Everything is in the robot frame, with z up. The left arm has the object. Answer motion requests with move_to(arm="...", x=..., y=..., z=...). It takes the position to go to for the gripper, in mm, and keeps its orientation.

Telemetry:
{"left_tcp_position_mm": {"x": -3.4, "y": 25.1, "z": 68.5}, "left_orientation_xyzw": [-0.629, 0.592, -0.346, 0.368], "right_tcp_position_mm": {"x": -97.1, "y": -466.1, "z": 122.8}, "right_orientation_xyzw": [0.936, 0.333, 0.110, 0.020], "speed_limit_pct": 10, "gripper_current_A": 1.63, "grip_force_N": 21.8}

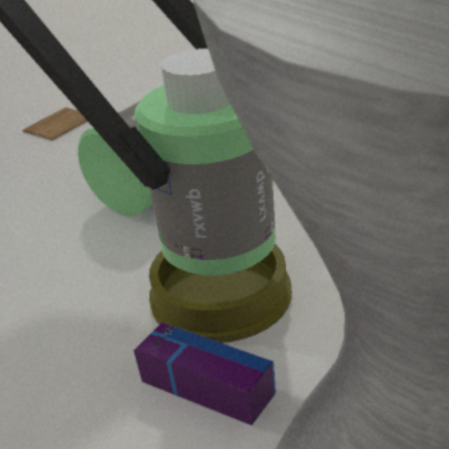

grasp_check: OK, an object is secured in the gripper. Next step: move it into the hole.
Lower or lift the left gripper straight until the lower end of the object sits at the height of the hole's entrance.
move_to(arm="left", x=-3.4, y=25.1, z=55.3)
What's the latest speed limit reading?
10%
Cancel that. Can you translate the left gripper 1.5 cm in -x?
move_to(arm="left", x=-18.4, y=25.1, z=68.5)
